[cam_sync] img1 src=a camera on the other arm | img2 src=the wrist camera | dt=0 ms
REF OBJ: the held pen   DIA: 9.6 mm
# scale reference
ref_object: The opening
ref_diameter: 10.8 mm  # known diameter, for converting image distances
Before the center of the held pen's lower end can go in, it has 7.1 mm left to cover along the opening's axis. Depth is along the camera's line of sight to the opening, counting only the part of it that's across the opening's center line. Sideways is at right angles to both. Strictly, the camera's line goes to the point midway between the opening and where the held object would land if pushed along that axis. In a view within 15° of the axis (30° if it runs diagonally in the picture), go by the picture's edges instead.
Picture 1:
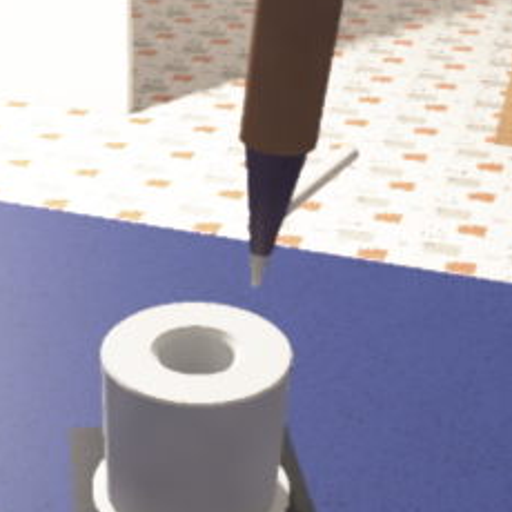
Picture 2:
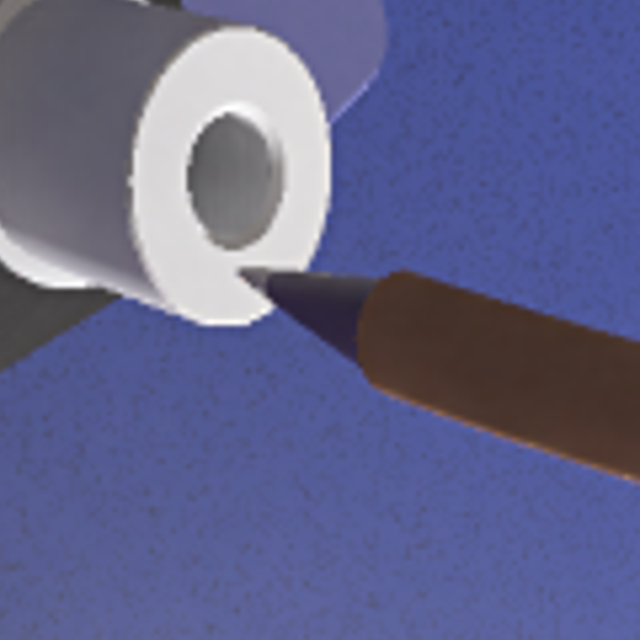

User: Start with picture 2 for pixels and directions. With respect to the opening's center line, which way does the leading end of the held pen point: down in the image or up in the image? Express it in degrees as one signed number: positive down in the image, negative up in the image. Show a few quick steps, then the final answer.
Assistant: Leading end at (240, 271)
30 mm back along its center line: (514, 372)
If it were straight, that would be at (527, 352)
The difference has a component of 22.2 px down in the image
At about 13.82 px/mm, that's 22.2 / 13.82 = 1.6 mm
Its tail end leans asin(1.6 / 30) = 3° that way, so its leading end points up in the image
Final answer: -3
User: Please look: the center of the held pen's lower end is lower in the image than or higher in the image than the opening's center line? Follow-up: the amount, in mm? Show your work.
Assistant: Leading end at (240, 271), opening at (237, 176)
Gap along the axis ≈ 7.1 mm
Pushed straight in, it lands at (184, 253)
Its miss has a component of 89.2 px down in the image
Scale that way ≈ 11.79 px/mm
Offset = 89.2 / 11.79 = 7.6 mm
Final answer: Lower, 7.6 mm
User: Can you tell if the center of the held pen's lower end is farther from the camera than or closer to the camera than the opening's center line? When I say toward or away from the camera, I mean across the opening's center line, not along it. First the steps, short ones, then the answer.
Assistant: Picture 2: leading end at (240, 271), opening at (237, 176)
Picture 1: leading end at (255, 285), opening at (196, 349)
Let g be the gap along the axis, d the offset away from picture 2's camera, and s the offset downward in picture 2
s ≈ 7.6 mm
In picture 2 it looks 1.5 mm out along the axis: 0.7 g + 0.71 d - 0.03 s = 1.5
In picture 1 it looks 7.5 mm across the axis (right is positive): -0.91 d + 0.42 s = 7.5
Solving: g = 7.3 mm, d = -4.7 mm
Final answer: Closer
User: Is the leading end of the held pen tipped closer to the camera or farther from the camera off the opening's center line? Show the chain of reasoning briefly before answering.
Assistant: Leading end at (240, 271)
30 mm back along its center line: (514, 372)
If it were straight, that would be at (527, 352)
The difference has a component of 10.0 px closer to the camera
At about 7.85 px/mm, that's 10.0 / 7.85 = 1.3 mm
Its tail end leans asin(1.3 / 30) = 2° that way, so its leading end points farther from the camera
Final answer: Farther
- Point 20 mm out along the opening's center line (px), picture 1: (203, 204)
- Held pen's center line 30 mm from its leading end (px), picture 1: (294, 35)
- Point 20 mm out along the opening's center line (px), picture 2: (404, 220)
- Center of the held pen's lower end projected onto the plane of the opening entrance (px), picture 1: (251, 332)
